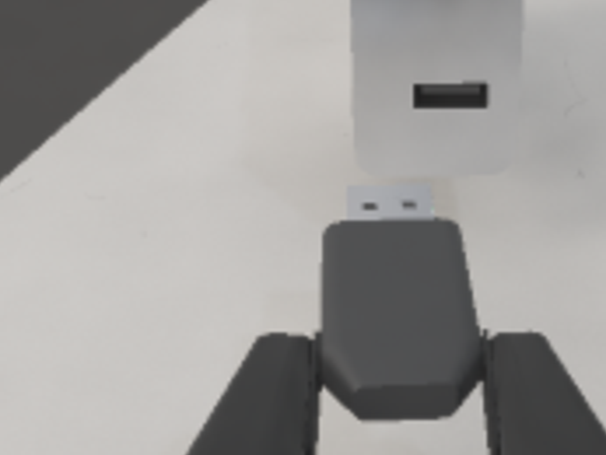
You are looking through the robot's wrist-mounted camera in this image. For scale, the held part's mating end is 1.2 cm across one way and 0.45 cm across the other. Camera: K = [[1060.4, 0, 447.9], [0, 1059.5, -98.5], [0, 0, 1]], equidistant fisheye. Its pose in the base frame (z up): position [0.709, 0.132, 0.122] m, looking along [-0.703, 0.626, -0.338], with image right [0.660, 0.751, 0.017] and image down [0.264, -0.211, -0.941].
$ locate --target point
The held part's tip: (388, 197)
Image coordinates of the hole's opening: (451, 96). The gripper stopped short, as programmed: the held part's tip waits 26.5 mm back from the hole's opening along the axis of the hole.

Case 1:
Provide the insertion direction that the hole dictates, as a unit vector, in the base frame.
[-0.79, 0.61, 0.00]
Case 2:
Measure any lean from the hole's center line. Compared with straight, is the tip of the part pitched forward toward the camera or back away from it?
The tip is pitched back away from the camera.
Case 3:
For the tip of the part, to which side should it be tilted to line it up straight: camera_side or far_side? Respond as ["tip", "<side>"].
["tip", "camera_side"]
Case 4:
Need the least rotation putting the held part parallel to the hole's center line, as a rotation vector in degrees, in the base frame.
[2, 3, -2]
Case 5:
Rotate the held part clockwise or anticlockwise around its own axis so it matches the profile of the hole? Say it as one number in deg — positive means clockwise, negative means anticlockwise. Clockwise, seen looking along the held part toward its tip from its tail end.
0
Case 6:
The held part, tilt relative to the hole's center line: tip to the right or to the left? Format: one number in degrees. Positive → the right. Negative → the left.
-2
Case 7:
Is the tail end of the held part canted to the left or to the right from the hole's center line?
Right
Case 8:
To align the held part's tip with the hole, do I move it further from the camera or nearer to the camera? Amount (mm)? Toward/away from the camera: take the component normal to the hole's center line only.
0 mm
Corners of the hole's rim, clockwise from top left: (413, 83), (489, 82), (488, 108), (413, 109)
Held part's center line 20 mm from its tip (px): (394, 280)
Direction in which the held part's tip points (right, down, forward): [-0.09, -0.28, 0.96]
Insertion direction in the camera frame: [-0.06, -0.34, 0.94]
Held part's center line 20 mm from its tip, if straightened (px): (390, 287)
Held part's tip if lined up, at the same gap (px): (463, 189)
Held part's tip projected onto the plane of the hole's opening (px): (386, 103)
